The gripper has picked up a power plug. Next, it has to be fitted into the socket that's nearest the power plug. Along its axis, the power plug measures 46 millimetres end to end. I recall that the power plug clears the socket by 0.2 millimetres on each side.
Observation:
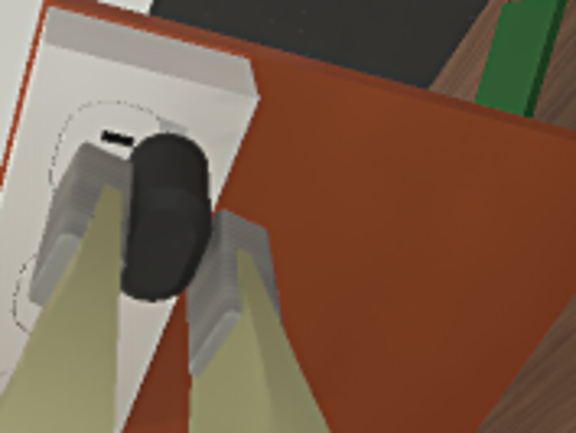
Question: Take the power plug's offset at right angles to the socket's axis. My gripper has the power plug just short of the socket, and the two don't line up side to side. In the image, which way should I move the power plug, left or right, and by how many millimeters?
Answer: Left, 11.7 mm
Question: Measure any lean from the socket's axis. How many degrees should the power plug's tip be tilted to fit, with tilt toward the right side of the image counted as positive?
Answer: -3°
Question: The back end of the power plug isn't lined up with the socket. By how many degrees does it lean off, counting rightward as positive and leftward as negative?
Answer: -3°
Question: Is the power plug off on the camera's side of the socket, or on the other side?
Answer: the camera's side
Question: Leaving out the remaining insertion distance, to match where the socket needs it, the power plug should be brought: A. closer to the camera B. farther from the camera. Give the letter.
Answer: B
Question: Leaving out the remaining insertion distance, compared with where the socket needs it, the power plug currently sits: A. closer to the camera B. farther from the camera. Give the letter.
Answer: A
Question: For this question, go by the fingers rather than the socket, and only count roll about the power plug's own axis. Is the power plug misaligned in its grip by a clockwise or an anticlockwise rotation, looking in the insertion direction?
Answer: Anticlockwise
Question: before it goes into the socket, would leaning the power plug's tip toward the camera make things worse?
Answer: no
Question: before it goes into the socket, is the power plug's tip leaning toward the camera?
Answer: no
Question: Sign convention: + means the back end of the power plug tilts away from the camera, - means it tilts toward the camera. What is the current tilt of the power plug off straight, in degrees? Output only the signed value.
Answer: -8
